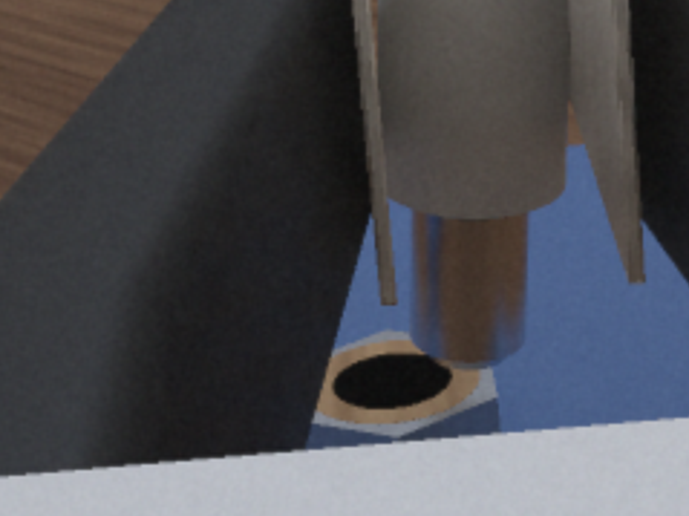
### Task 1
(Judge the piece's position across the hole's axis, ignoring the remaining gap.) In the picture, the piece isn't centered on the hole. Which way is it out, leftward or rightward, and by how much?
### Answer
Rightward, 6 mm
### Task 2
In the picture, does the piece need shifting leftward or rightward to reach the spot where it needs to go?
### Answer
It needs shifting leftward.
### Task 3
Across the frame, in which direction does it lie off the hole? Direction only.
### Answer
right
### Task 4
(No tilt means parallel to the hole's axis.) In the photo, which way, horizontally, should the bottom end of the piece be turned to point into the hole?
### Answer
Right
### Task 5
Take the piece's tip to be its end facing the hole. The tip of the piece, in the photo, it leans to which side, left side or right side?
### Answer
left
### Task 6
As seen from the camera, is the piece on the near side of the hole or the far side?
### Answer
near
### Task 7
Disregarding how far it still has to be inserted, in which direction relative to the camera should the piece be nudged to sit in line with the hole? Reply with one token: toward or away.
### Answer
away
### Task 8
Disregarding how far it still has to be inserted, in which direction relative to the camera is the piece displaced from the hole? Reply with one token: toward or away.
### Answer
toward
